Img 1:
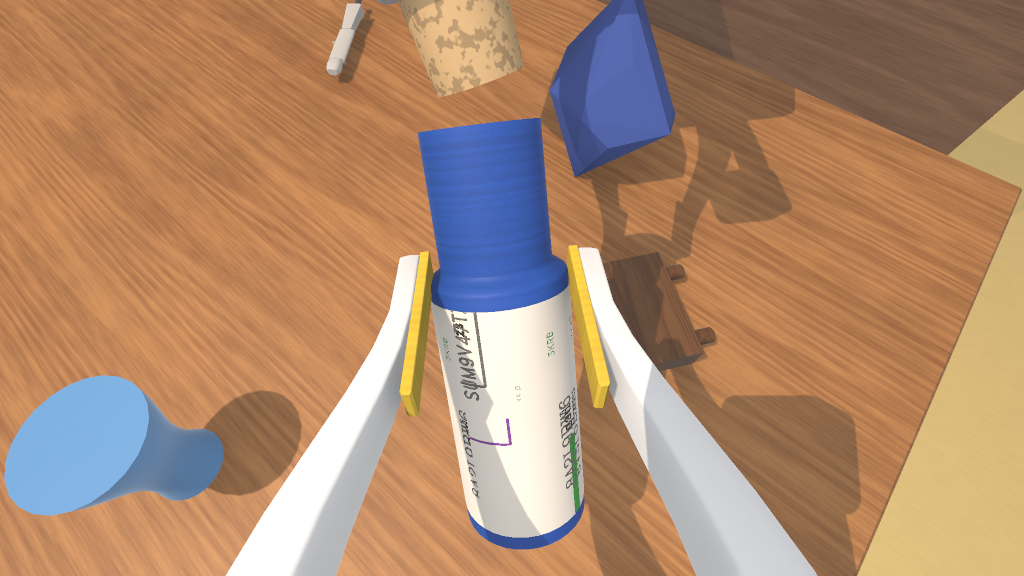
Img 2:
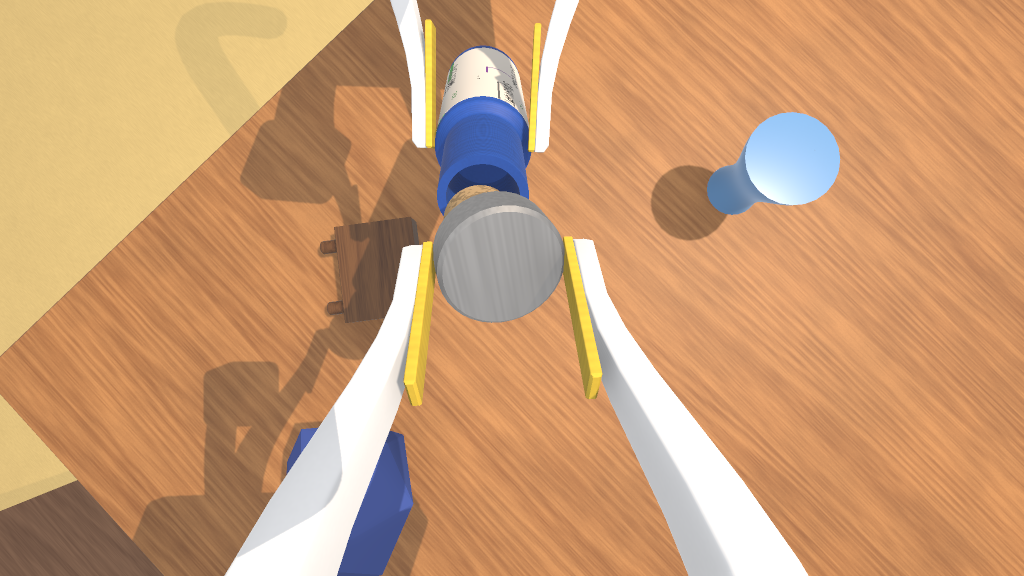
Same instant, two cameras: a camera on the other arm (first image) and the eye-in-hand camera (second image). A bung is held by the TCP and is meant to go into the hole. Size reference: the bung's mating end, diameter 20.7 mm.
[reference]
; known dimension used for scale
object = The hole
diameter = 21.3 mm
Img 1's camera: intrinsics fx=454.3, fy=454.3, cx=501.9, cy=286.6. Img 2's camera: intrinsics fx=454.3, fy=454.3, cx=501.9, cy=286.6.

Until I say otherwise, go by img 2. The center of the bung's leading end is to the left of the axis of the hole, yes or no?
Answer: yes
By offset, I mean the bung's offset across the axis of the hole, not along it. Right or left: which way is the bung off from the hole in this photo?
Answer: It's off to the left.
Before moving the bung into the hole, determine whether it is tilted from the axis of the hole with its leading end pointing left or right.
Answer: left
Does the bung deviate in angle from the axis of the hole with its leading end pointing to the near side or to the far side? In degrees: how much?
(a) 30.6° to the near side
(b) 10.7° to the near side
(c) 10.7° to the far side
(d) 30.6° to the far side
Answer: c
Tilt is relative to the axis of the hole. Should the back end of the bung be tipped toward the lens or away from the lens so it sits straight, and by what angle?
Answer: Away from the lens, 10.7°
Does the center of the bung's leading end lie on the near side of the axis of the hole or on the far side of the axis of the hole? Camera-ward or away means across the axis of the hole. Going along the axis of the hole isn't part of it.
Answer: far side
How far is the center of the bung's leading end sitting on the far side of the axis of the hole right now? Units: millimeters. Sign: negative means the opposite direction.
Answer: 1.4
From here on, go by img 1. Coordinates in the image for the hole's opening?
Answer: [479, 125]
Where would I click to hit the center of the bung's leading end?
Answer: [480, 81]
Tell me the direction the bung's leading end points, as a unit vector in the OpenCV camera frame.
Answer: [0.31, 0.83, 0.47]
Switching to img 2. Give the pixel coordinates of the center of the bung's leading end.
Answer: [478, 219]
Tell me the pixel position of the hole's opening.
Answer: [483, 198]
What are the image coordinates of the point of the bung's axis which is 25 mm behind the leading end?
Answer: [498, 260]
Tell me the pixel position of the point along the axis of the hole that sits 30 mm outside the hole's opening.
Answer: [482, 263]
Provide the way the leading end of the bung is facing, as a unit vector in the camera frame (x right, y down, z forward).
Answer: [-0.23, -0.50, 0.84]
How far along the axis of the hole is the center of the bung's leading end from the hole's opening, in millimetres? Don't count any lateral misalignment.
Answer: 8.8 mm
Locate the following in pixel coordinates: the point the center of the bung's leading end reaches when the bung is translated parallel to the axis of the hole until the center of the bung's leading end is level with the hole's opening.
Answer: [478, 202]
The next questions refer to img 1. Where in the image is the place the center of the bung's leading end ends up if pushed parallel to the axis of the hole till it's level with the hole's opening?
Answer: [485, 125]
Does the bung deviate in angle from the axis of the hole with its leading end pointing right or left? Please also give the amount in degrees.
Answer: right, 11.7°
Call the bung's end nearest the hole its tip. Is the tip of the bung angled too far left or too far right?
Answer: Too far right
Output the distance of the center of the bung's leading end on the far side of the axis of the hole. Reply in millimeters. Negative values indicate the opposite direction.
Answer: 1.3
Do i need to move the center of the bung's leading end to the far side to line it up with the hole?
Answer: no
